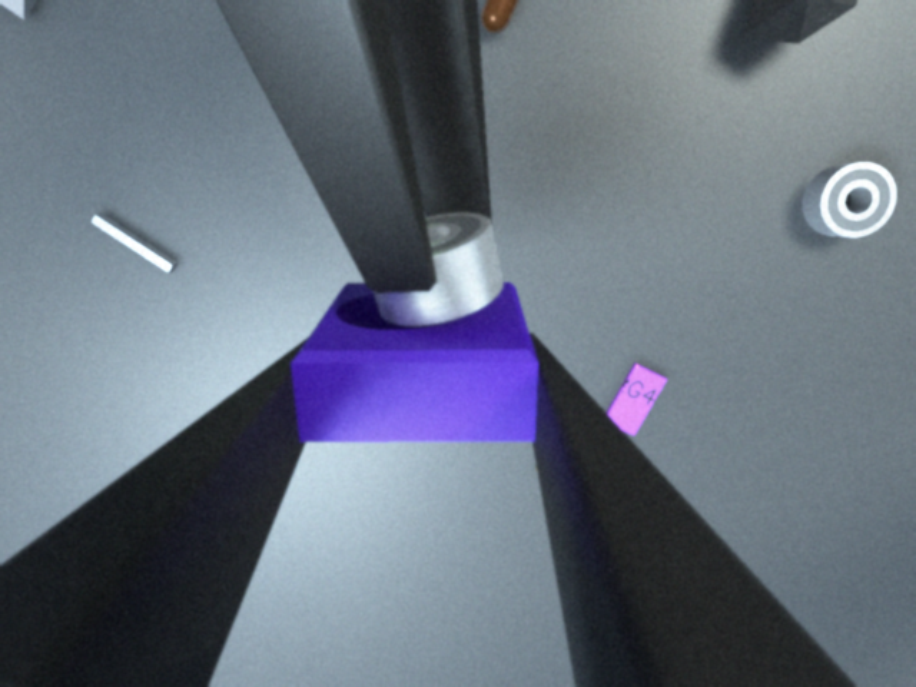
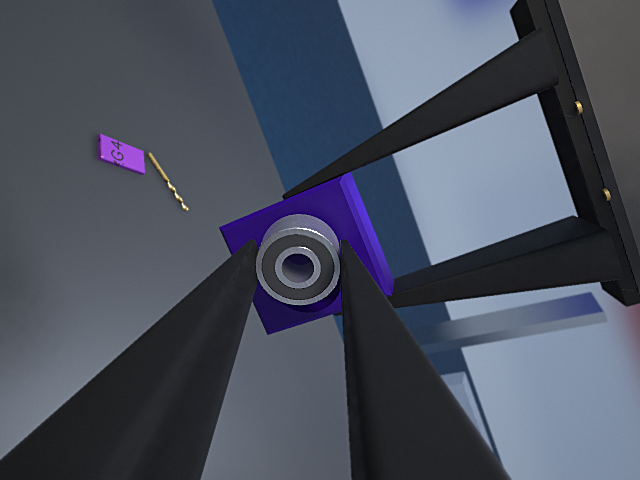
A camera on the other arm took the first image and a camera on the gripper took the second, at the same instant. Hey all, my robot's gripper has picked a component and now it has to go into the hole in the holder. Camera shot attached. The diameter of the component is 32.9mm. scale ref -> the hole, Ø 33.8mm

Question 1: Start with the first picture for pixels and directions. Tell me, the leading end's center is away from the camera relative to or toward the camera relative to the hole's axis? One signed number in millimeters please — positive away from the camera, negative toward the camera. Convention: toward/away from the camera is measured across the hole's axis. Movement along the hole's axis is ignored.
-5.8
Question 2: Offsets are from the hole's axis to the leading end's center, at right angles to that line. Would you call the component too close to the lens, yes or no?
Yes
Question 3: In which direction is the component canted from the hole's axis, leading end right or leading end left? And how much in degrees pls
right, 13°
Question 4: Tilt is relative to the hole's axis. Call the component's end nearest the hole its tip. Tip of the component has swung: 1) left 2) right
2
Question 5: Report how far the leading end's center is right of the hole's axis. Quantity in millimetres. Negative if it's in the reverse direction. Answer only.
11.3
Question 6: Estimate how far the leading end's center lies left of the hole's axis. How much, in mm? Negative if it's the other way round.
-11.3
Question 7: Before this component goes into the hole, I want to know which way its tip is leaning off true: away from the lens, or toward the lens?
Away from the lens
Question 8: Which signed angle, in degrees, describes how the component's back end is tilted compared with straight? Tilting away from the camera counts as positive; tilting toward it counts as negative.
-6°
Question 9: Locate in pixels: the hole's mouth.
(398, 308)
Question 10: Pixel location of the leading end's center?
(441, 294)
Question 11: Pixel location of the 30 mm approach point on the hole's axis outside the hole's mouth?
(393, 196)
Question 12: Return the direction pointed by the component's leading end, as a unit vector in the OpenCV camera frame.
[0.22, 0.86, 0.47]
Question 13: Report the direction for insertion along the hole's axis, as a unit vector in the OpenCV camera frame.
[0.01, 0.93, 0.36]
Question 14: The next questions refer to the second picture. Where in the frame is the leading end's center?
(300, 251)
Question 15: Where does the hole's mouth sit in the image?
(304, 276)
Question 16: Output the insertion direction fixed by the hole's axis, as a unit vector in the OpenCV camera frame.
[0.22, -0.22, 0.95]
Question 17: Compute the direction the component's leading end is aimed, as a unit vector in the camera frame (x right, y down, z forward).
[0.02, -0.37, 0.93]
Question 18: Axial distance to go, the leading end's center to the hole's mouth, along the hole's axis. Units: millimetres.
5.4 mm
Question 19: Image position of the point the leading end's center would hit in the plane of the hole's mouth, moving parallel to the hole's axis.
(303, 248)
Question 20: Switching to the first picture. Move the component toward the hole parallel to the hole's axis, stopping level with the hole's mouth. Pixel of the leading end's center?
(441, 314)
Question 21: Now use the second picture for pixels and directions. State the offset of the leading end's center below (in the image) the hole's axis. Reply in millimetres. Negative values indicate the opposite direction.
-12.7
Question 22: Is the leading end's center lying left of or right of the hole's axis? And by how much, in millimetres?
left, 0.2 mm
